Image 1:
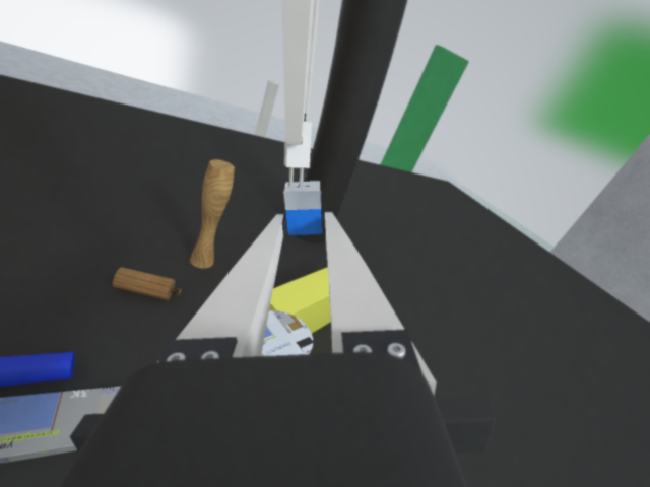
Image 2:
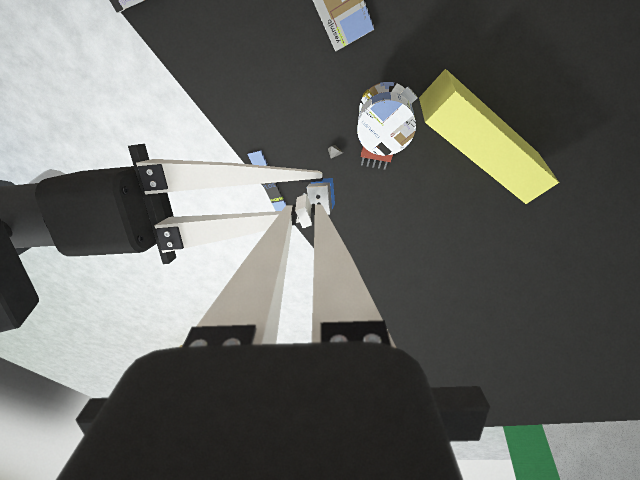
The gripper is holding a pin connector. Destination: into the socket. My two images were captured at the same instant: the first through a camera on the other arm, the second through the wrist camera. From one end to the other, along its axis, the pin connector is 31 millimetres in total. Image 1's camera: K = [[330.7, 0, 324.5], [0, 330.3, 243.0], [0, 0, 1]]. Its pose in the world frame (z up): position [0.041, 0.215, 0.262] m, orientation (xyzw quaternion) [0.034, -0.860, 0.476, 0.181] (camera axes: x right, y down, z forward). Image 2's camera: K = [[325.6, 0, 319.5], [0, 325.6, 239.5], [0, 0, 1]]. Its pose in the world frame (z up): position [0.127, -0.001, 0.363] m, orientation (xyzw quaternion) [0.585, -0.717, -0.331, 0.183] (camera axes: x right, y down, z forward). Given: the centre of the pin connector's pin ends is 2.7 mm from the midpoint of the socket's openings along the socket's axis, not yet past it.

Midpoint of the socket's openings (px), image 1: x=302, y=185
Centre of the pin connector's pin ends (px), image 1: x=295, y=186
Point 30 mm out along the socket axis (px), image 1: x=297, y=126
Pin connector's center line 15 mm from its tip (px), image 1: x=297, y=155
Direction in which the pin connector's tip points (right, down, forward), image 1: [-0.08, 0.93, 0.36]
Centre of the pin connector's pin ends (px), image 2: x=305, y=198
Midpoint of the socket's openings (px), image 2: x=318, y=200
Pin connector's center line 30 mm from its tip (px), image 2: x=304, y=217
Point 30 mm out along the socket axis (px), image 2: x=309, y=214
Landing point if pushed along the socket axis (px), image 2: x=306, y=197
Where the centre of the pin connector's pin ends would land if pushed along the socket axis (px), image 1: x=296, y=191
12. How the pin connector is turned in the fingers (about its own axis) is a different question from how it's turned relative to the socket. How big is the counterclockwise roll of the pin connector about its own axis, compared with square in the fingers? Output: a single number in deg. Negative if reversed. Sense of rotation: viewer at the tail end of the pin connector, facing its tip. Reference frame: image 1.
+20
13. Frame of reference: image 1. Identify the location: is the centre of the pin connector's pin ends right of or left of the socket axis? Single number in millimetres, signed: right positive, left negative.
-3
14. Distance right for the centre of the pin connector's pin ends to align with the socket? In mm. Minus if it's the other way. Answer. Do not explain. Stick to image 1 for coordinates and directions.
+3
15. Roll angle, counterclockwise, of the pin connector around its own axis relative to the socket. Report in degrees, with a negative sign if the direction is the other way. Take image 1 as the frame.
+16
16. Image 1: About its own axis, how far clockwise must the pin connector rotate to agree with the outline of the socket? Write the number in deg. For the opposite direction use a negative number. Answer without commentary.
+16
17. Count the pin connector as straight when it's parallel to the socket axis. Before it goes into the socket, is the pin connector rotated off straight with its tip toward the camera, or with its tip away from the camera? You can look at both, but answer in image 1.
It's rotated with its tip toward the camera.
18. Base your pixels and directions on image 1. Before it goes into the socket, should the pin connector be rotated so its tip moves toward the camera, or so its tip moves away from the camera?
It should be rotated so its tip moves away from the camera.
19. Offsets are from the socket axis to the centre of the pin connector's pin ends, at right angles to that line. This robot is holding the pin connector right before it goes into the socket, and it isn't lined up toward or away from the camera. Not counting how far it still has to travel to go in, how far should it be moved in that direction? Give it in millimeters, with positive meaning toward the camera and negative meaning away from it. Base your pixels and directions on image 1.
-7 mm
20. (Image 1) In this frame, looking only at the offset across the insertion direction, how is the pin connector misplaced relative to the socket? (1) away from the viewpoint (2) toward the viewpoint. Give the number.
2
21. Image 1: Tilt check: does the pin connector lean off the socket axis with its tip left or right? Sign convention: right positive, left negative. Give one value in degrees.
-7
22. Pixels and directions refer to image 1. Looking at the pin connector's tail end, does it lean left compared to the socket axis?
No
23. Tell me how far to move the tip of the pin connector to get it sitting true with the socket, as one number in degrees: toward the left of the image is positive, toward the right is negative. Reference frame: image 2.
-10°
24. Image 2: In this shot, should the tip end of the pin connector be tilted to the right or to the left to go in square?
It should be tilted to the right.
